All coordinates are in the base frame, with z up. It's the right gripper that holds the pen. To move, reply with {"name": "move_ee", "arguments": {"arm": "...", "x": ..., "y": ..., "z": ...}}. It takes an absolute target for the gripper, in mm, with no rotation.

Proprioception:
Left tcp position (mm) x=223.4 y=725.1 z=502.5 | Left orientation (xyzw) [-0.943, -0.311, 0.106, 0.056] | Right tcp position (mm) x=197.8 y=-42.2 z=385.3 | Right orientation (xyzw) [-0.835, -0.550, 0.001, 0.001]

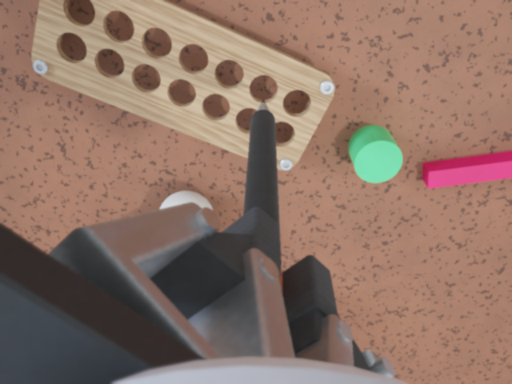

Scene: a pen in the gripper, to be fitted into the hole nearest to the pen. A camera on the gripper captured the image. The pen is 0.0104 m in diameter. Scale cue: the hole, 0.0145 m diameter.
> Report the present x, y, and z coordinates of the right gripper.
x=197.8 y=-42.2 z=385.3
